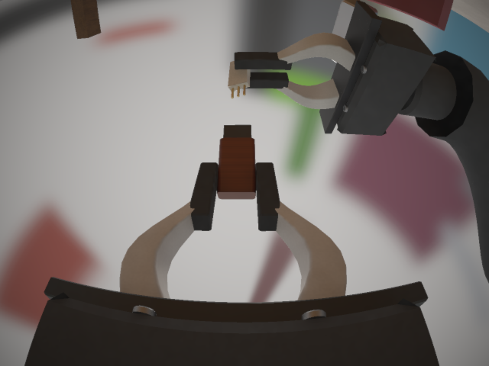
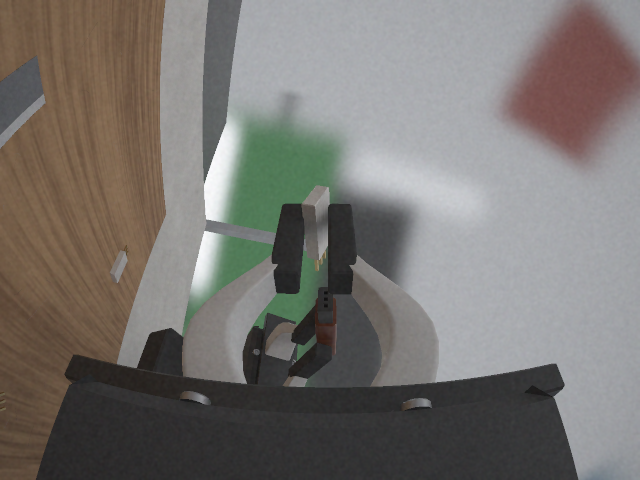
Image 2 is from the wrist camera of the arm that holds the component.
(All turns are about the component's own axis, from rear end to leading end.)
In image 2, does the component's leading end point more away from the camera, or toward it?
away

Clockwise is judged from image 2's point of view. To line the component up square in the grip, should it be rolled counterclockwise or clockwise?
counterclockwise

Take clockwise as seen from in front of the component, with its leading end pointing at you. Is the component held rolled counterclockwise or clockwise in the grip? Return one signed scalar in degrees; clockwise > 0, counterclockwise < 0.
-21

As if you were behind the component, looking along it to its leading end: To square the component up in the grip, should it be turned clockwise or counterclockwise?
counterclockwise

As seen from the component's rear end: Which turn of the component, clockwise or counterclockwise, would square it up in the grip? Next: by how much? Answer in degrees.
counterclockwise, 21°
